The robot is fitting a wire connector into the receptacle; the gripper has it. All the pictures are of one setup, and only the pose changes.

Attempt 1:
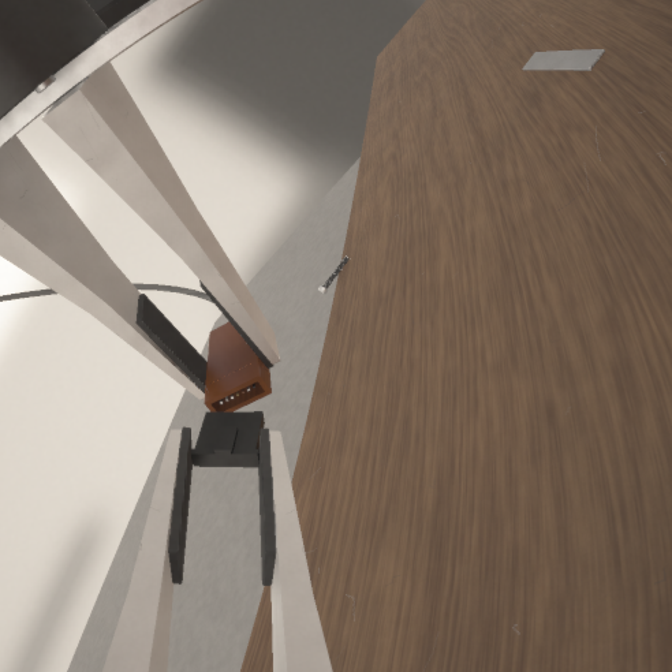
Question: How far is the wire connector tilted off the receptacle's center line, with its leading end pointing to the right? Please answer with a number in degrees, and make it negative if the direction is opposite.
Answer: +9

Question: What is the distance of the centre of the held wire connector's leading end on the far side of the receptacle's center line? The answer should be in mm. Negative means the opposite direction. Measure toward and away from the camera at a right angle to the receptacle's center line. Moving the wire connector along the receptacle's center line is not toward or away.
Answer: -2
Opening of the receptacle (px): (237,398)

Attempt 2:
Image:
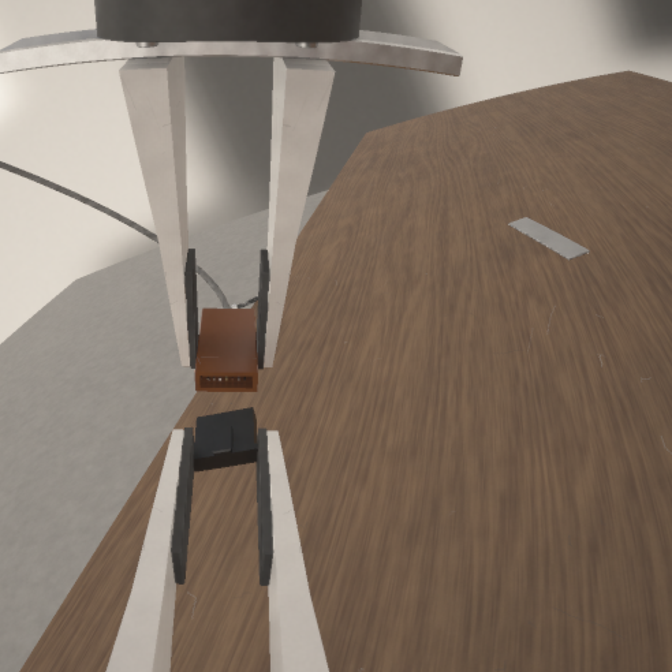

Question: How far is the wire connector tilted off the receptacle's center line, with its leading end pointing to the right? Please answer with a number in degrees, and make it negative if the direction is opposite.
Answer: 0

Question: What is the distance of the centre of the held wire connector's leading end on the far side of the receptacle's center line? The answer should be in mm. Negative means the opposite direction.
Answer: -2
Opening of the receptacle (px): (226,382)
